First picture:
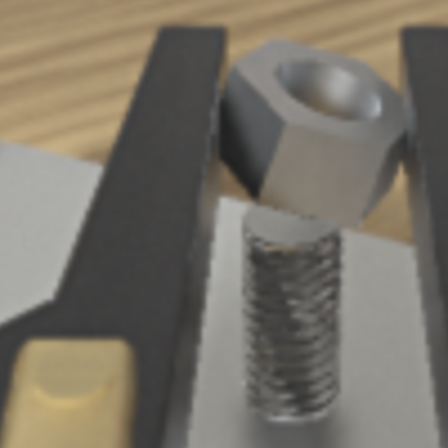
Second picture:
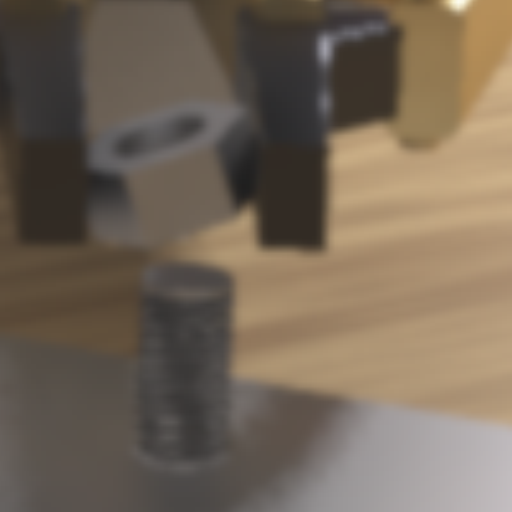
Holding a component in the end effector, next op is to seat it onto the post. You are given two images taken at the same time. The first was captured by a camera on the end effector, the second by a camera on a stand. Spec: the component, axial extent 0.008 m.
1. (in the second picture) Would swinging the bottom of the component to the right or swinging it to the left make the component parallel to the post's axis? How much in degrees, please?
19° left
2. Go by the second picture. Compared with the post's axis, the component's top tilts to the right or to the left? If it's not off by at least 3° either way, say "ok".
Left
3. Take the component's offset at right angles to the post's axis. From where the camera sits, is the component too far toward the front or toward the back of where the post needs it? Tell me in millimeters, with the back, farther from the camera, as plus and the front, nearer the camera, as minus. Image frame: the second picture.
+1.6 mm
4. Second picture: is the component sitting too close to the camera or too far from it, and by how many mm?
too far from the camera, 1.6 mm
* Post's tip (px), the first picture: (291, 217)
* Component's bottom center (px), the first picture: (298, 168)
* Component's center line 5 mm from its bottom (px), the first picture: (315, 122)
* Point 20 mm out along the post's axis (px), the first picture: (290, 23)
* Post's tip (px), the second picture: (188, 275)
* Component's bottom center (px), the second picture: (183, 212)
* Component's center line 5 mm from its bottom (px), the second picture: (168, 167)
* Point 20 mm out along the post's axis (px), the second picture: (195, 87)
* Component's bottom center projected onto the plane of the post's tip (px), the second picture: (180, 270)
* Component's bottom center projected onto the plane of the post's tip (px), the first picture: (298, 227)
